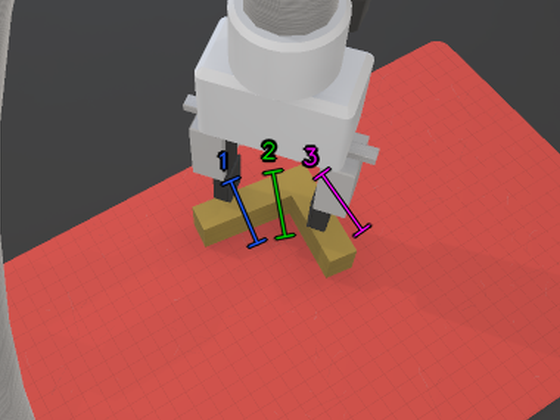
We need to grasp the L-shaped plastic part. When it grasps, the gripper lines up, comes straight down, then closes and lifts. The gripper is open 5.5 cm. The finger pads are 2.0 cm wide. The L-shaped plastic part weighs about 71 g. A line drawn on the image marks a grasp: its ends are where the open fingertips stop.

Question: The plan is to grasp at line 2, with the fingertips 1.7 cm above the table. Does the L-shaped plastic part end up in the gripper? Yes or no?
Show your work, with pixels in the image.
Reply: Open fingertips: (273, 171) and (285, 236)
Way in: clear.
The fingers overlap it by 0.9 cm from their tips.
Width at the pads: 2.5 cm
Once gripped, the pads press on it about 10° from head-on.
Weight: about 71 g
Center of mass: (280, 215), 1.7 cm horizontally from the middle of where it's gripped
The pads can hold that.
Answer: Yes
